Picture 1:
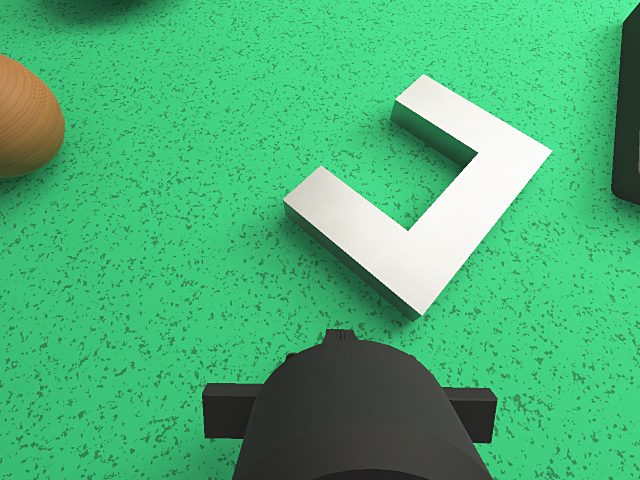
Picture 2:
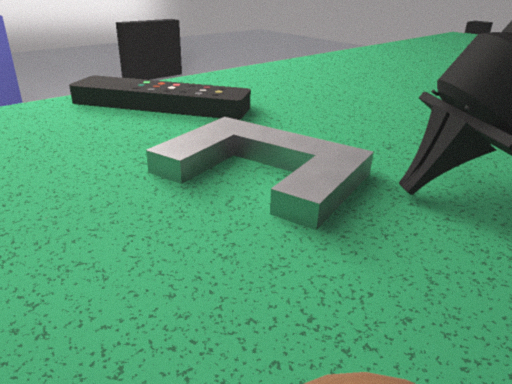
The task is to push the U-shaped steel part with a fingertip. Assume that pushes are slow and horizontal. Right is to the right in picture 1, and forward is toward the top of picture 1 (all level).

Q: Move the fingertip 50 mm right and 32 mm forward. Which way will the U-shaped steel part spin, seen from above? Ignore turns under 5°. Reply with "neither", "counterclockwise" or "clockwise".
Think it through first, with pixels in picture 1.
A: The push goes from (339, 333) to (436, 267).
In picture 1, it goes mostly right.
The center of mass is at (430, 191).
The push's line passes below the center of mass.
Pushing right, below the center of mass, turns it counterclockwise.
Answer: counterclockwise

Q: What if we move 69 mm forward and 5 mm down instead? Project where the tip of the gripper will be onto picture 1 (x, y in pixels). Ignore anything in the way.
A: (335, 207)
